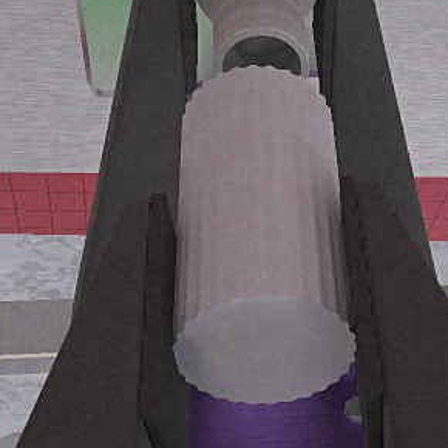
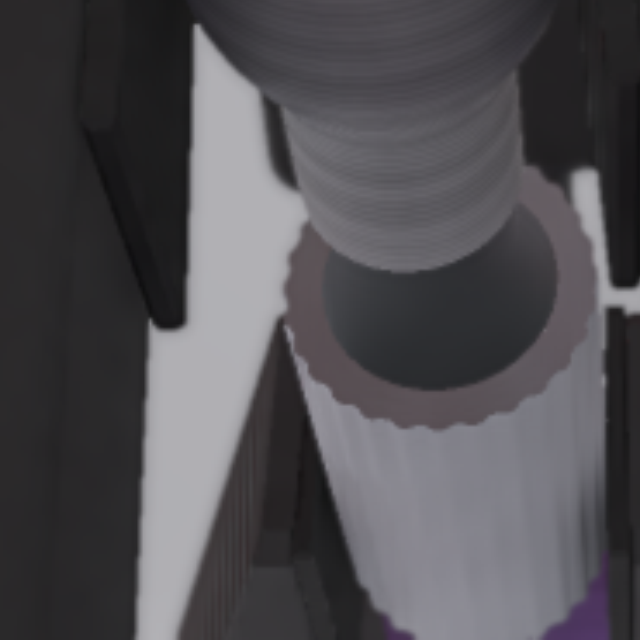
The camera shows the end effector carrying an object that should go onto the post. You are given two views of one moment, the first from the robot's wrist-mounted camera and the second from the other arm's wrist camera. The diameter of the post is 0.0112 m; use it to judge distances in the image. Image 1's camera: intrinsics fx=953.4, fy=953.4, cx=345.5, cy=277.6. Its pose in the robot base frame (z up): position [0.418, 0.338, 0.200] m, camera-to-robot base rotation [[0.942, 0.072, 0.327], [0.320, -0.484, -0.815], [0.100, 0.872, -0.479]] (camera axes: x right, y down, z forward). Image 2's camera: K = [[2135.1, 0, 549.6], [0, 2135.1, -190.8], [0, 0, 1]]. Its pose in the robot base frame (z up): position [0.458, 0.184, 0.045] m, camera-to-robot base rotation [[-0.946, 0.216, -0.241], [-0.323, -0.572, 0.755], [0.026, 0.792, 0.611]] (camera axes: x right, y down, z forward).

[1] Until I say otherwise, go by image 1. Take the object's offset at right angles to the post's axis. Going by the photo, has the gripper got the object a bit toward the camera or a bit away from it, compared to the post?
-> A bit away from the camera, 1.5 mm.
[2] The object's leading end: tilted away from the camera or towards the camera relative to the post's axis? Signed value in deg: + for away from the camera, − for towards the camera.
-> 0.0
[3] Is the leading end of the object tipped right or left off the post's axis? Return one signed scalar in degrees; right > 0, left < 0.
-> 0.7
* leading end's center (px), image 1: (257, 126)
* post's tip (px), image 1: (261, 68)
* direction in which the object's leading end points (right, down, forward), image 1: [-0.08, -0.76, 0.64]
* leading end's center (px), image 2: (440, 280)
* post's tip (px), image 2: (411, 172)
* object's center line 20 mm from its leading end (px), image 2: (466, 443)
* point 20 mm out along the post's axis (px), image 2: (438, 357)
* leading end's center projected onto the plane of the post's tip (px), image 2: (428, 197)
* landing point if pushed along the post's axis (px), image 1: (255, 79)
